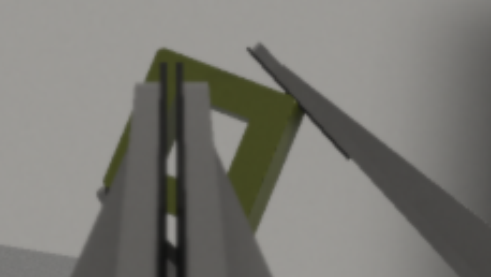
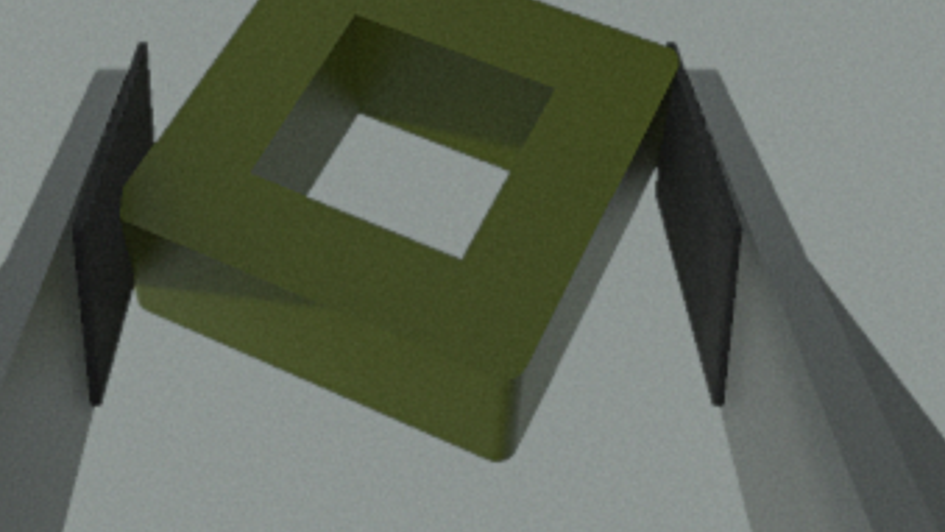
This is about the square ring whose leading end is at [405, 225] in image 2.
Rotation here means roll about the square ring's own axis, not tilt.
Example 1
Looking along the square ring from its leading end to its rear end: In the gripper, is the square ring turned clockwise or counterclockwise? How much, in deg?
Counterclockwise, 26°
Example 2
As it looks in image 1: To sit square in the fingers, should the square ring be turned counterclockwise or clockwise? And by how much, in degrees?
Clockwise, 26°
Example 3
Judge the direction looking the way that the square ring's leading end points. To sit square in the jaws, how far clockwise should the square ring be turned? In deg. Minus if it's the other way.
-26
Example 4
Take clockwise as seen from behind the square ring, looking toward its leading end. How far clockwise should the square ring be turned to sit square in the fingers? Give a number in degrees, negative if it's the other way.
-26
